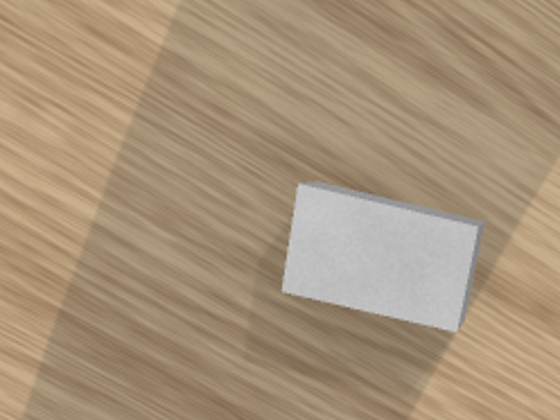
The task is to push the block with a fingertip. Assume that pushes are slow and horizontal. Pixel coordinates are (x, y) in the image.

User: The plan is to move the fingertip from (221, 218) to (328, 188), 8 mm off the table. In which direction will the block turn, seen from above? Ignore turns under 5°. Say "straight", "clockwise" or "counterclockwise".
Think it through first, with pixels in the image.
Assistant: In the image, it goes mostly right.
The center of mass is at (385, 255).
The push's line passes above the center of mass.
Pushing right, above the center of mass, turns it clockwise.
Answer: clockwise
